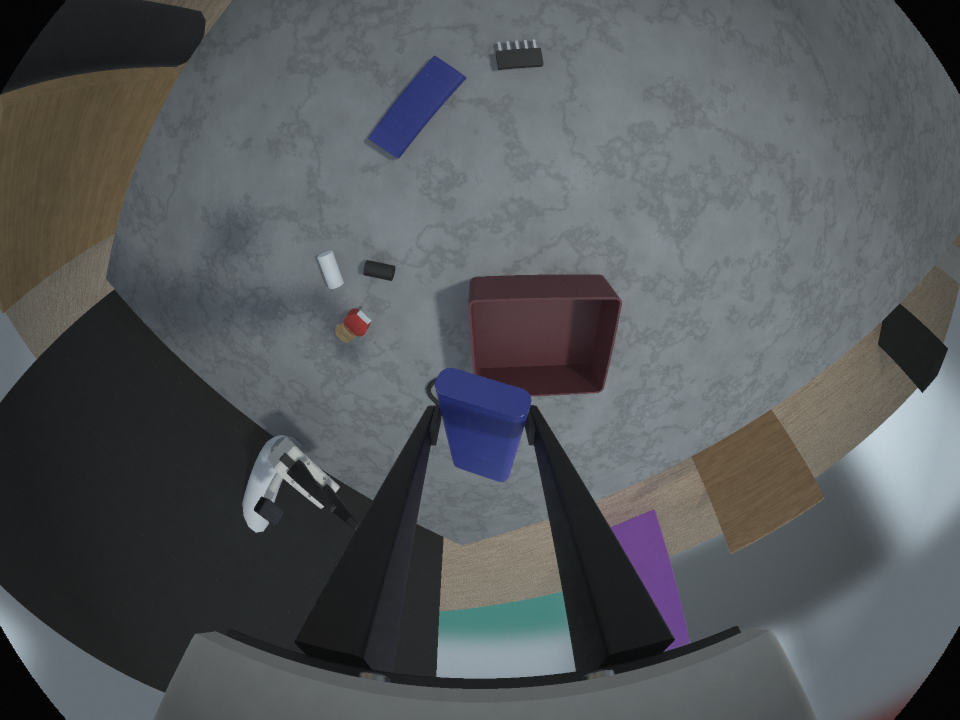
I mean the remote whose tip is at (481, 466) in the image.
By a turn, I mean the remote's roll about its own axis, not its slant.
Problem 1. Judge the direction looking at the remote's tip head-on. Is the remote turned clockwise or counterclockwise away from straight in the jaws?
Counterclockwise

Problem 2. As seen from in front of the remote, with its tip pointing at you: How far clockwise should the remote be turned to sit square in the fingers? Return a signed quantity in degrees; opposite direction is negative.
+19.6
